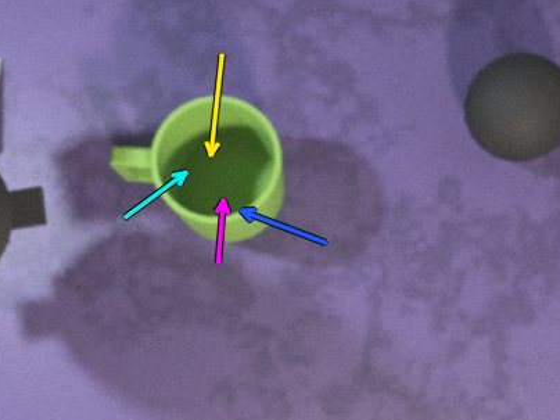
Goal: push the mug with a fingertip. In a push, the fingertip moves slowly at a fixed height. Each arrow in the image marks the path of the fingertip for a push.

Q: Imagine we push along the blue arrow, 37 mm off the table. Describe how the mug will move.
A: It slides, and turns clockwise by about 25° (seen from above).
